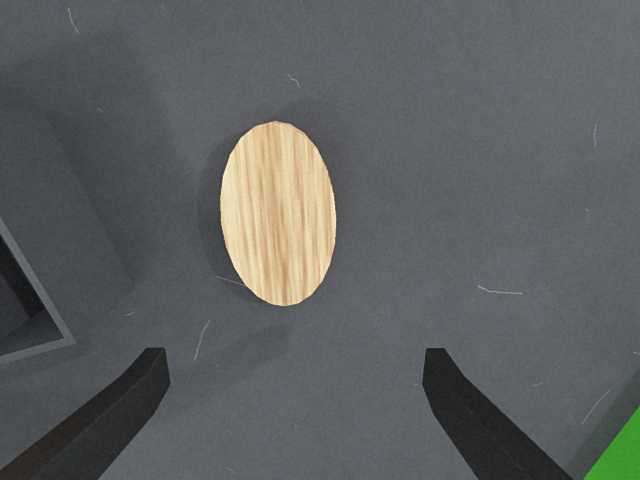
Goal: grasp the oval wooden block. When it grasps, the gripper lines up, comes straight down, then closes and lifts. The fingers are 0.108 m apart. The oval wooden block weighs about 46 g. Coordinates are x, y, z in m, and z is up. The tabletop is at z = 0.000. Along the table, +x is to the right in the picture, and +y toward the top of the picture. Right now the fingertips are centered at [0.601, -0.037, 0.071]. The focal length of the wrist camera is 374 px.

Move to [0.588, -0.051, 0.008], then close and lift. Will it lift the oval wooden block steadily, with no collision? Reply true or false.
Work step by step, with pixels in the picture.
Open fingertips: [189, 317] and [371, 317]
Their height above the table: 0.008 m
Way in: clear.
Between the pads: nothing. They close 0.003 m to the side of it.
Answer: false

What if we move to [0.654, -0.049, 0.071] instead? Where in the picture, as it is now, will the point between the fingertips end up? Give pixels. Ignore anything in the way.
[418, 390]

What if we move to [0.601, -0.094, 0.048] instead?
[300, 427]

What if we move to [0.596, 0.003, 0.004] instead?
[292, 229]

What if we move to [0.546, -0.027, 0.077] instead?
[157, 355]

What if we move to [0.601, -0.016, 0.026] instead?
[300, 276]

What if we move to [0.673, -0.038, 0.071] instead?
[465, 368]

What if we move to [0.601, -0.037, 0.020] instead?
[301, 307]
